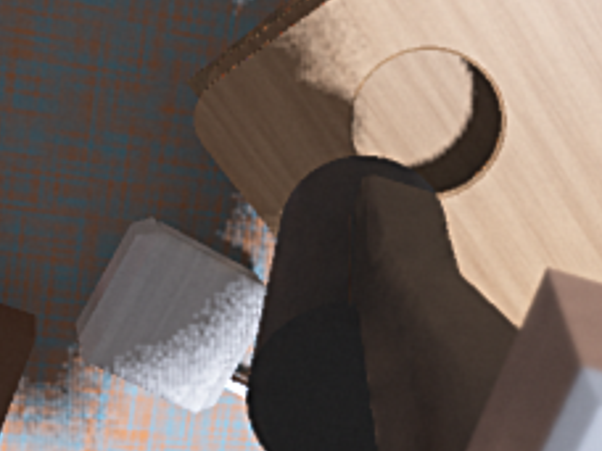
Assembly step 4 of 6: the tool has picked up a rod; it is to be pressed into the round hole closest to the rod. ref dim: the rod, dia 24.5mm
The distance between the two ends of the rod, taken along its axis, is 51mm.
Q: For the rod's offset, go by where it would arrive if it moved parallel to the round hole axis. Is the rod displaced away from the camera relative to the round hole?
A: Yes
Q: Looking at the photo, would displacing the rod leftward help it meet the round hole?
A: No
